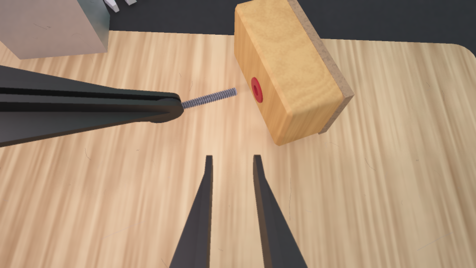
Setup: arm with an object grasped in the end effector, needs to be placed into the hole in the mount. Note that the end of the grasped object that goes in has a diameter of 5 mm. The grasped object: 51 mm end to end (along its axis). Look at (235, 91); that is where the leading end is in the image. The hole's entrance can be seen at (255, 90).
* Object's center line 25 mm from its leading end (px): (193, 103)
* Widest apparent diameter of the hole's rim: 11 px
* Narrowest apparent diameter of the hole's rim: 3 px
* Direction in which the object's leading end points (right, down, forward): [0.94, -0.28, 0.21]
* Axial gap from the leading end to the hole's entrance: 10.9 mm
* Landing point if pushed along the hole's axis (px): (253, 85)
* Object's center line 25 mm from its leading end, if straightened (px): (193, 104)
